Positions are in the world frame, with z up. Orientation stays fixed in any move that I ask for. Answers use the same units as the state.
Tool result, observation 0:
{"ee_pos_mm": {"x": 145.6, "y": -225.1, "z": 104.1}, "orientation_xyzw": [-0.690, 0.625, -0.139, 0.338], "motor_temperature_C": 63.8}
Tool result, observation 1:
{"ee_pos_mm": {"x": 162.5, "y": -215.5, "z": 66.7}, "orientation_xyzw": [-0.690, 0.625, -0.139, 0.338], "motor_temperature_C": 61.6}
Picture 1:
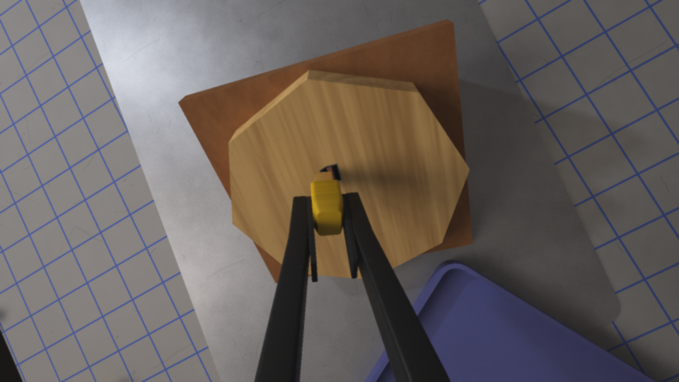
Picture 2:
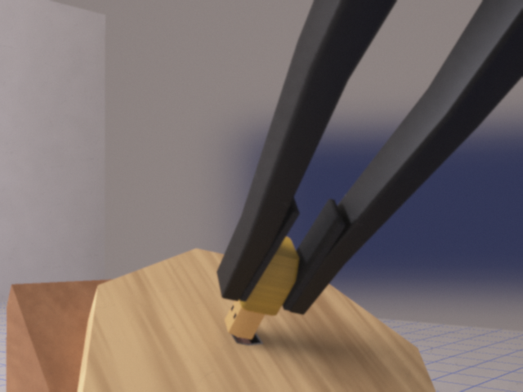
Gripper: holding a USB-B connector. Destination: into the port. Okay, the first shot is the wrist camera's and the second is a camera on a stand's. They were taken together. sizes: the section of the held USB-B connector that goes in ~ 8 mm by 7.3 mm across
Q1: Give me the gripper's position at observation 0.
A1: {"x": 145.6, "y": -225.1, "z": 104.1}

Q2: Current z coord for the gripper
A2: 66.7
